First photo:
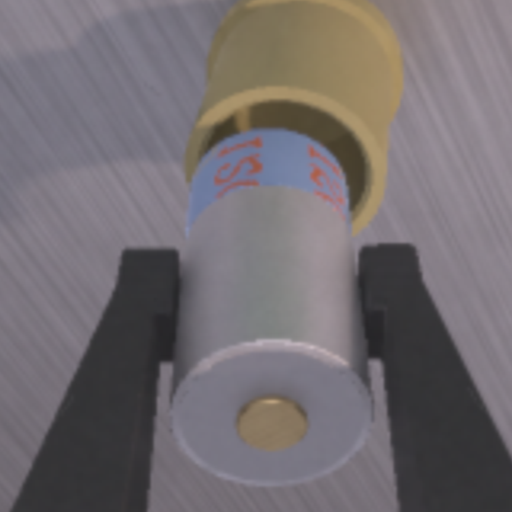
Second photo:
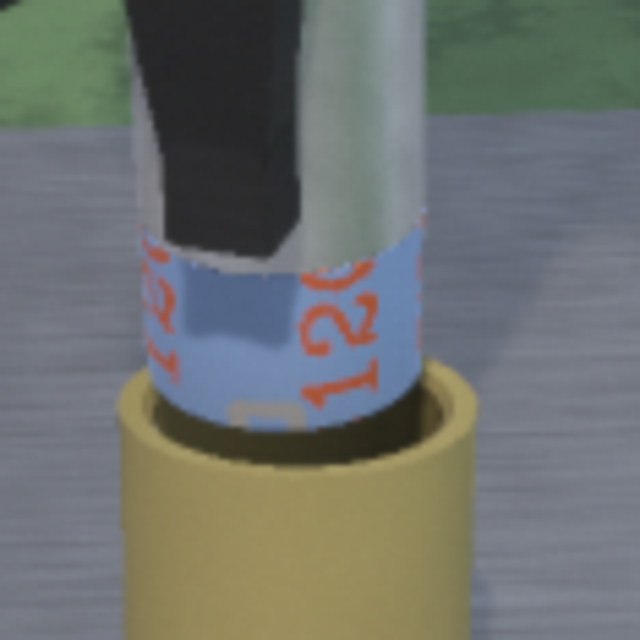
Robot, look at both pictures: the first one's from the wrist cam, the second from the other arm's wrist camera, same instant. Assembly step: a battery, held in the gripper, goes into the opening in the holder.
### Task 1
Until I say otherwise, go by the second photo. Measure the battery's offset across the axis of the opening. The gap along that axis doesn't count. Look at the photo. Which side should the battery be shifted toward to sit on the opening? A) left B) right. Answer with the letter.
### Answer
B
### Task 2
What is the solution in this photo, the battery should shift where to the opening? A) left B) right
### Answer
B
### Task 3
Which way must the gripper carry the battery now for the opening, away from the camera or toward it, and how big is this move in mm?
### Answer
Toward the camera, 2.8 mm.
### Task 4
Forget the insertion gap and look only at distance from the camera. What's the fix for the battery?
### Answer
Move it toward the camera.
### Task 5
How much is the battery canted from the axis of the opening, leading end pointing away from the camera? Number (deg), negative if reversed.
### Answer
8
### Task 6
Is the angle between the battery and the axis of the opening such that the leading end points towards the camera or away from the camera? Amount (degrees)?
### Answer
8 degrees away
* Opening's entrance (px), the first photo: (284, 175)
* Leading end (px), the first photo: (268, 194)
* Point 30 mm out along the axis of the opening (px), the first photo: (259, 293)
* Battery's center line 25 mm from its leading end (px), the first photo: (270, 291)
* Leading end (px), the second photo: (285, 361)
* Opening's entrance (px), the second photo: (297, 402)
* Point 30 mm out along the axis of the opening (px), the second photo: (299, 90)
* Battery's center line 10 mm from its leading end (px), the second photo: (282, 267)
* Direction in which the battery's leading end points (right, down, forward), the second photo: [0.02, 0.78, 0.63]
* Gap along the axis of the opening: 2.9 mm
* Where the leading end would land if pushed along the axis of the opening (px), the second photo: (284, 390)
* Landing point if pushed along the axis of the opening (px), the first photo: (270, 184)
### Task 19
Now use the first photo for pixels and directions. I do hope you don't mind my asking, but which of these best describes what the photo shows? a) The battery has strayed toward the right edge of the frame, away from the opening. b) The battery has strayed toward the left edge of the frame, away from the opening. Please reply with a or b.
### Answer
b
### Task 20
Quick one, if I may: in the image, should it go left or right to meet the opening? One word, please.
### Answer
right
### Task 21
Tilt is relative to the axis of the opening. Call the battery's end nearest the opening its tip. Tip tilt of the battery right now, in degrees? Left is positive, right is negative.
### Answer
+8°
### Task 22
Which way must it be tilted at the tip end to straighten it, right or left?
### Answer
right
